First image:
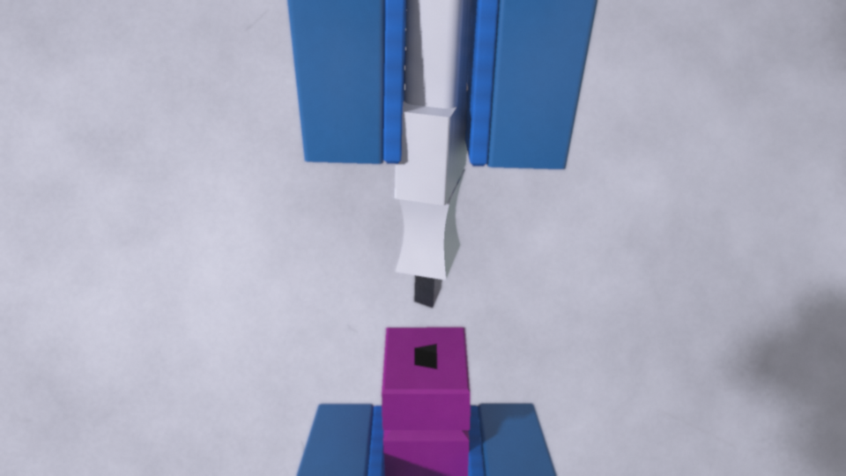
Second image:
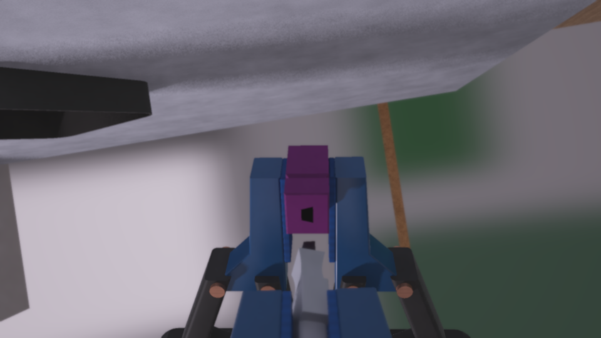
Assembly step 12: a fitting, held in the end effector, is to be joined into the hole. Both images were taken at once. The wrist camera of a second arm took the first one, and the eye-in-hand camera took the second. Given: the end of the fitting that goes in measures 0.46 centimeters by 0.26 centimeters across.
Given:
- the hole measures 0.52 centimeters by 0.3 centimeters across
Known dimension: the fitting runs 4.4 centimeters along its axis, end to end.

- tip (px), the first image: x=427, y=297
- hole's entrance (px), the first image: x=425, y=356
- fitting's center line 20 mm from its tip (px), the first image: x=433, y=143
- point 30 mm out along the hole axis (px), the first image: x=424, y=143
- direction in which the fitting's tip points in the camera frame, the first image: [-0.03, 0.88, 0.48]
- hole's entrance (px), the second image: x=307, y=214
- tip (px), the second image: x=307, y=247
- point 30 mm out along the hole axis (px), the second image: x=304, y=309
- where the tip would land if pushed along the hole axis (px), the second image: x=308, y=218
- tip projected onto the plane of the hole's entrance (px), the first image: x=427, y=362

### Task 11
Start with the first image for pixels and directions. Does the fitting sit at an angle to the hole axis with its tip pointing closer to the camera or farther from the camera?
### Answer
closer

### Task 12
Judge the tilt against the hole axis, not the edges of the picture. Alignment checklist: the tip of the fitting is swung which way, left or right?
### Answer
left

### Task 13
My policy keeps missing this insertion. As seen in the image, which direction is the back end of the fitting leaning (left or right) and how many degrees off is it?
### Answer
Right, 2 degrees

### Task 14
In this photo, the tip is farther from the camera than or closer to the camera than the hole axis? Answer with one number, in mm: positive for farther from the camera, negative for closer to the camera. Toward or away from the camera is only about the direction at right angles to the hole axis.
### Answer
-1.2

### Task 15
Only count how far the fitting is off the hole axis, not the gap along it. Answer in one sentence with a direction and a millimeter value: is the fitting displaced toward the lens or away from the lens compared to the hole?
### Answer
It is displaced 1.2 mm toward the lens.

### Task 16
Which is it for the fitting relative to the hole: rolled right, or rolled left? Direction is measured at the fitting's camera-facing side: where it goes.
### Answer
left

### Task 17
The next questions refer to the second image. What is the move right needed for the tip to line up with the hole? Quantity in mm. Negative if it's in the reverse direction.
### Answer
-0.3

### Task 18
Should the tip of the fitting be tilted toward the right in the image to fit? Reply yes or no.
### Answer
yes

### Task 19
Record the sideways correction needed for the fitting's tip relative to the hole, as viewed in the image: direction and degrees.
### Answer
Right, 2°
